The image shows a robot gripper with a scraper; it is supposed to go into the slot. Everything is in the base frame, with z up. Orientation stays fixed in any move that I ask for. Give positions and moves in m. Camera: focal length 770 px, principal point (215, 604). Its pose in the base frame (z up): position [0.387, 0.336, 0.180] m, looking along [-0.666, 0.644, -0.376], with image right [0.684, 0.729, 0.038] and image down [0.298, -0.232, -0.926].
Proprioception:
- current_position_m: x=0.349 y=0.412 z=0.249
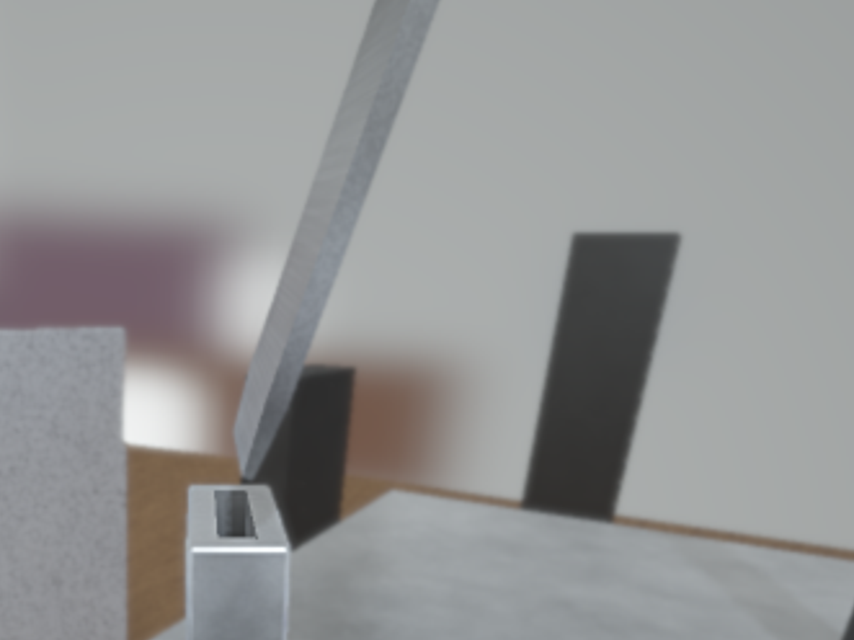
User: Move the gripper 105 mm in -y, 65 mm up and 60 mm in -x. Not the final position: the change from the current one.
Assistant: x=-0.060 y=-0.105 z=0.065
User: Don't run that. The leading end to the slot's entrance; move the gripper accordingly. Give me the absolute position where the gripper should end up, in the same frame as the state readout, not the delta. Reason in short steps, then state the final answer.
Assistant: Now at x=0.349 y=0.412 z=0.249
Move by x=-0.007 y=0.006 z=-0.009
x: 0.349 - 0.007 = 0.342
y: 0.412 + 0.006 = 0.418
z: 0.249 - 0.009 = 0.240
So: x=0.342 y=0.418 z=0.240
